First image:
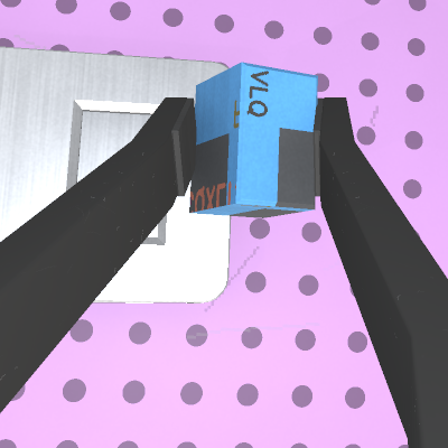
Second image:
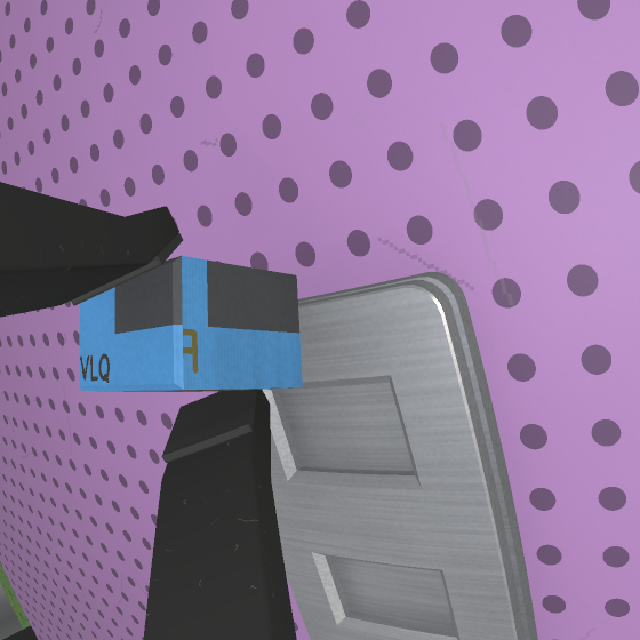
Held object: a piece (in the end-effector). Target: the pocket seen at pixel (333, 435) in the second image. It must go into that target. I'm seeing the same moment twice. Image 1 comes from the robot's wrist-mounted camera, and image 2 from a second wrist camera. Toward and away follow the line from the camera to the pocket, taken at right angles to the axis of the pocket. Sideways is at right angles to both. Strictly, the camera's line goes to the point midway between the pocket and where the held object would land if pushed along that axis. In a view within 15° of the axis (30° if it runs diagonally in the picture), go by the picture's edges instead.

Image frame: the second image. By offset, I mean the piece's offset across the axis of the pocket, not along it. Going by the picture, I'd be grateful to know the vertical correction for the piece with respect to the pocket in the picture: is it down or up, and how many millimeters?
Down, 24.6 mm
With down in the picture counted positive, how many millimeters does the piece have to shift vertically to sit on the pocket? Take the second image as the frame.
24.6 mm
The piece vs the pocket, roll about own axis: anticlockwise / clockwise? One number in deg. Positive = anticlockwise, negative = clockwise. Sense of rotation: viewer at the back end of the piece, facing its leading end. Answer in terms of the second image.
0.0
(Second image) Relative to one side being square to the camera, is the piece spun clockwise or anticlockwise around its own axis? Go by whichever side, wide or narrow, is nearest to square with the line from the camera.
Anticlockwise
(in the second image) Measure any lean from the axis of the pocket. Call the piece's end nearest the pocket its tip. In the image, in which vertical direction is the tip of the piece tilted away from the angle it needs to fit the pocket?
Down
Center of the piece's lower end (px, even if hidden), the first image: [228, 152]
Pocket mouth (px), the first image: [119, 171]
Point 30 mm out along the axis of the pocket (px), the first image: [114, 147]
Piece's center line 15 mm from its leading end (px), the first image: [257, 143]
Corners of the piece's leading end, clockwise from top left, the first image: [198, 90], [262, 100], [258, 214], [191, 209]
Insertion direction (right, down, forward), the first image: [-0.24, 0.23, 0.94]
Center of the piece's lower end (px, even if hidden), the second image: [242, 339]
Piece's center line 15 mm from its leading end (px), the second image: [175, 335]
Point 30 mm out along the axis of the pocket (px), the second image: [225, 509]
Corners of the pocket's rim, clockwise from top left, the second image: [265, 393], [384, 386], [410, 480], [291, 474]
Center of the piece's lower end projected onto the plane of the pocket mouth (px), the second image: [285, 320]
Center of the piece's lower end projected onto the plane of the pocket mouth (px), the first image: [224, 161]
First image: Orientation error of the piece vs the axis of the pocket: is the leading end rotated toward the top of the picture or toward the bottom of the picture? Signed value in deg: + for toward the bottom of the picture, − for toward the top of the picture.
-1.1
